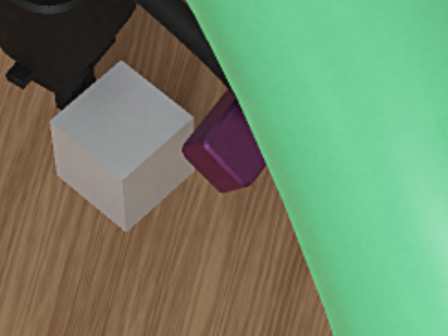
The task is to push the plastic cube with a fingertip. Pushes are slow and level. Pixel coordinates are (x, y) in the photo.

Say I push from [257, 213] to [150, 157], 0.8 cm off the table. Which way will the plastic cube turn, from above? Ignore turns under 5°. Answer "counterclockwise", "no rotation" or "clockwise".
counterclockwise
